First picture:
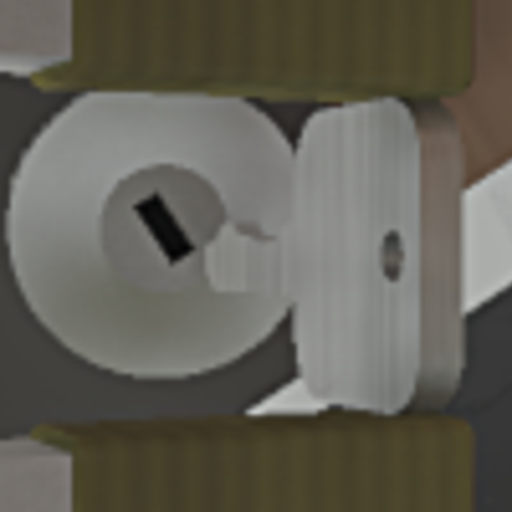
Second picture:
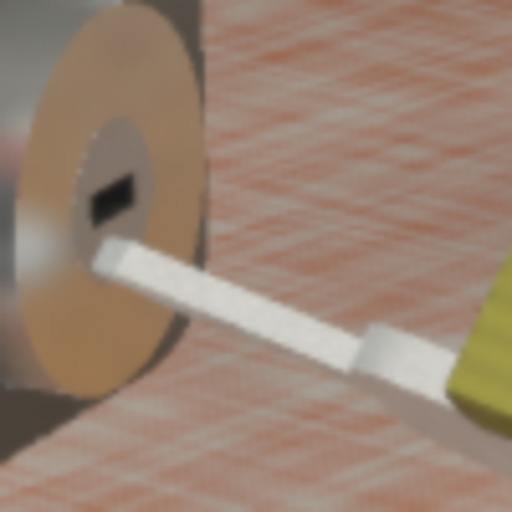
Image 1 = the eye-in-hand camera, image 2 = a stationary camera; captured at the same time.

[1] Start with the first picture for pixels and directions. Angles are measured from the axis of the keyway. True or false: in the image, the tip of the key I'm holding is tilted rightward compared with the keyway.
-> False
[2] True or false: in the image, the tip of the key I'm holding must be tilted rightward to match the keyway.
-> True
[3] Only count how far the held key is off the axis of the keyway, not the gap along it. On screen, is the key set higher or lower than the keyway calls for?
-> lower
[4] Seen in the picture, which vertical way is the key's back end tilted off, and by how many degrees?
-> Up, 6°
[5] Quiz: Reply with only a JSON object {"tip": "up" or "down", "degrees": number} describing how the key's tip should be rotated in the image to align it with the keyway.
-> {"tip": "up", "degrees": 6}
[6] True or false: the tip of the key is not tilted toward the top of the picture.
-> True
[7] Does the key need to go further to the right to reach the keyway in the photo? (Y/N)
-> N
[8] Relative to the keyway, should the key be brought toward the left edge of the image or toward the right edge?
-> It should be brought toward the left edge.
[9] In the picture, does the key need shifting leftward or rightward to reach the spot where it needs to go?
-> It needs shifting leftward.
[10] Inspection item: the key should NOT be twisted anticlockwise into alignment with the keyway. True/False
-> False
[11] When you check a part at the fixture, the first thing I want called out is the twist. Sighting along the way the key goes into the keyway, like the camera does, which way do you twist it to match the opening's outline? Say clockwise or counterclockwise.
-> counterclockwise
